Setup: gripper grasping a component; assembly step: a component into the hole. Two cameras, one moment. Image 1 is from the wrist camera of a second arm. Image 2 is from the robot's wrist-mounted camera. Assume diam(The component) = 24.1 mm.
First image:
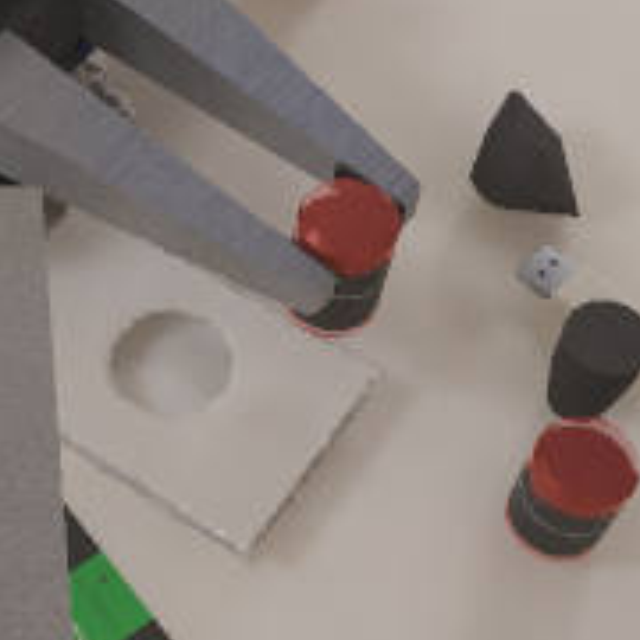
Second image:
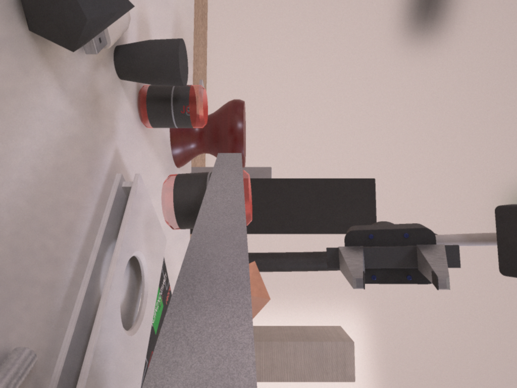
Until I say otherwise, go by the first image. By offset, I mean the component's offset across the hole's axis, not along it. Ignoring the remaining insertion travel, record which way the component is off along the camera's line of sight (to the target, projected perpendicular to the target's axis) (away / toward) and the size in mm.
Away, 9.7 mm
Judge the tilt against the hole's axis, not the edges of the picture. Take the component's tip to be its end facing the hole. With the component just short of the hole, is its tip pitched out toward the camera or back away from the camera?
Out toward the camera
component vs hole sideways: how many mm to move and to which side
39.6 mm, left
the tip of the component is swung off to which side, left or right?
left
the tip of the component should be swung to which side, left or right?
right
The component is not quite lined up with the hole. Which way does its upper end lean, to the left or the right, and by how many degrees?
To the right, 3°
